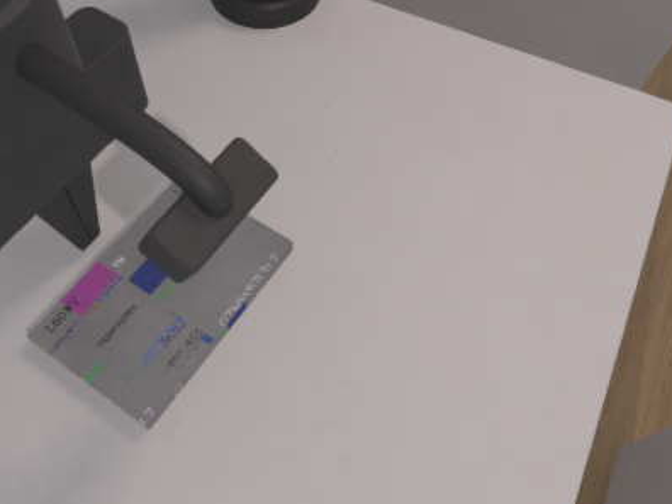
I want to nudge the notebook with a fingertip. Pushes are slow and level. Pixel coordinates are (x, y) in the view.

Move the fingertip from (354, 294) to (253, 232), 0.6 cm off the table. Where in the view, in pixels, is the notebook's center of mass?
(166, 291)

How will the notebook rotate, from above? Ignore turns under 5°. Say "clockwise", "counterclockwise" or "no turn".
counterclockwise
